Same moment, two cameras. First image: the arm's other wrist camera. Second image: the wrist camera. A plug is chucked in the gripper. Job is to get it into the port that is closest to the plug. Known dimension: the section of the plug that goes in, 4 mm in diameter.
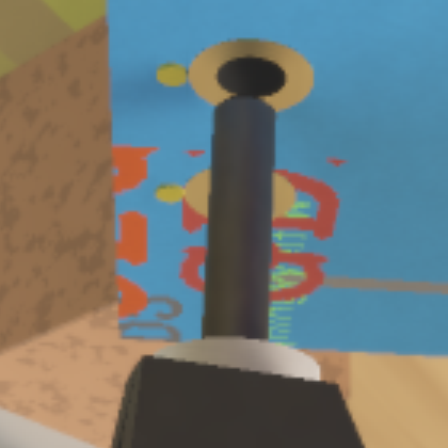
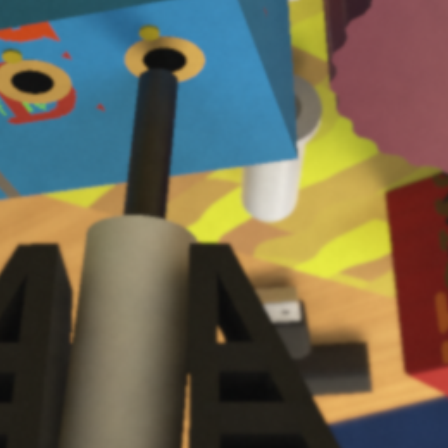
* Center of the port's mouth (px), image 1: [251, 77]
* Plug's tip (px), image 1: [245, 105]
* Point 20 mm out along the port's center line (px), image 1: [239, 359]
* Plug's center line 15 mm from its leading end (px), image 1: [235, 323]
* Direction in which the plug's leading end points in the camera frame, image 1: [0.03, -0.90, 0.43]
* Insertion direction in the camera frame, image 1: [0.02, -0.87, 0.49]
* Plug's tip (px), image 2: [159, 74]
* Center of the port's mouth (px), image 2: [164, 60]
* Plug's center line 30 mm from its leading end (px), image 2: [128, 367]
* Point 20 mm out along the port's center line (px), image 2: [161, 239]
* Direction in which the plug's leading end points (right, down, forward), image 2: [0.07, -0.87, 0.48]
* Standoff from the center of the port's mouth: 1.9 mm
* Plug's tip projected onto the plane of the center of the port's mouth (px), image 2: [159, 59]
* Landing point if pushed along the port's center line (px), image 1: [246, 81]

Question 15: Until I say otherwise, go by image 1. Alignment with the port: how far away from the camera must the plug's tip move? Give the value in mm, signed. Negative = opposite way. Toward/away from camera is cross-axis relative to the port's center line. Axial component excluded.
-0.4

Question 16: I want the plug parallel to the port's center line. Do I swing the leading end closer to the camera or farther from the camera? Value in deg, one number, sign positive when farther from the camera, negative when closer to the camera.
+4

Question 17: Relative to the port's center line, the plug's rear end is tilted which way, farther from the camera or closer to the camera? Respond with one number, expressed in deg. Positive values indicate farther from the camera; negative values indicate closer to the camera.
+4
